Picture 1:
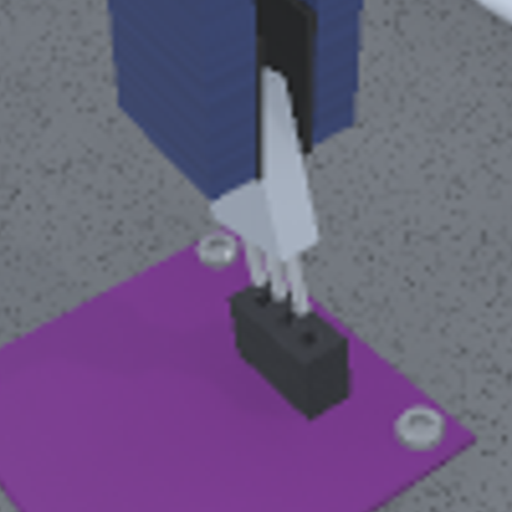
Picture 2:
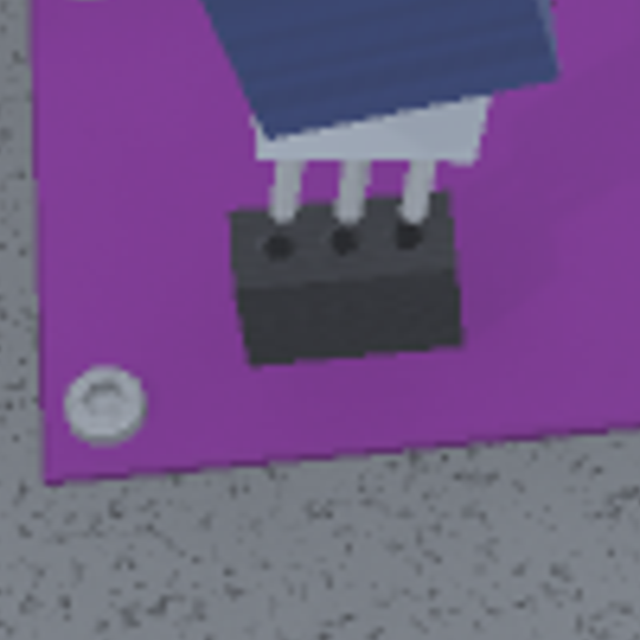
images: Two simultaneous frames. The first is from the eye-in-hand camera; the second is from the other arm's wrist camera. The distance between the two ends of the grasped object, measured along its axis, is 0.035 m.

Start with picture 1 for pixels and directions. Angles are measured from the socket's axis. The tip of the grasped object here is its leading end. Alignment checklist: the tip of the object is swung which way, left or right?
right
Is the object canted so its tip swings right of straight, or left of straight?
Right
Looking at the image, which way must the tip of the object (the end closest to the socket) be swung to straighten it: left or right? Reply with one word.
left
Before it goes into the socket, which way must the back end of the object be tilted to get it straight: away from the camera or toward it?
The back end must be tilted 9° toward the camera.
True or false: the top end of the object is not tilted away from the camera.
False
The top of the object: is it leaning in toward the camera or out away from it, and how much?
Out away from the camera, 9 degrees
